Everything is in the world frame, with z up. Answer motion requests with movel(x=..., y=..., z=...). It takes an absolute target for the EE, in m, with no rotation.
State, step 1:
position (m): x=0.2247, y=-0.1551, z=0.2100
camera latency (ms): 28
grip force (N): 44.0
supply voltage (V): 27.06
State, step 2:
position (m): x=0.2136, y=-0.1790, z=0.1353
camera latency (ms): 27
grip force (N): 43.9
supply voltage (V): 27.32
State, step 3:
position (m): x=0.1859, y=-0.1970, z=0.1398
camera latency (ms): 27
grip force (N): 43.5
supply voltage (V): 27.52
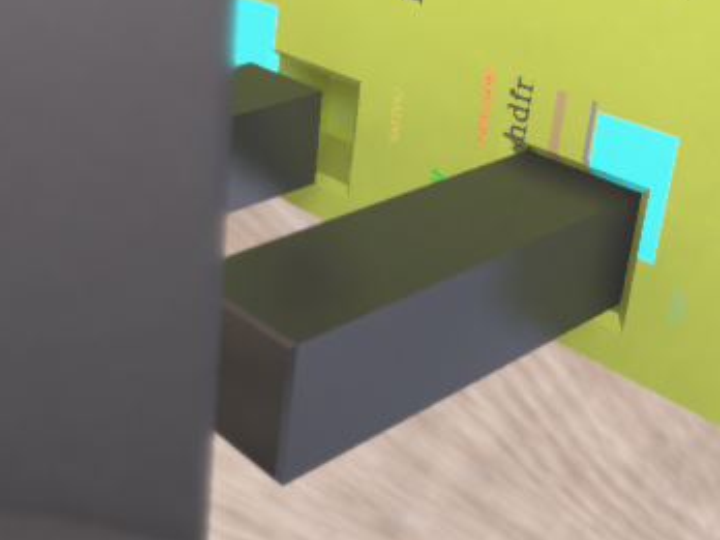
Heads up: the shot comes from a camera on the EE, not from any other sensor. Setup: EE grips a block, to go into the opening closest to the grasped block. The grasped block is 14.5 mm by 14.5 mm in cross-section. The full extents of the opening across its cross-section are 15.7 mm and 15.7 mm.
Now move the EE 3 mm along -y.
movel(x=0.1859, y=-0.2000, z=0.1398)
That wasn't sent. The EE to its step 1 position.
movel(x=0.2247, y=-0.1551, z=0.2100)
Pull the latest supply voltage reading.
27.52 V
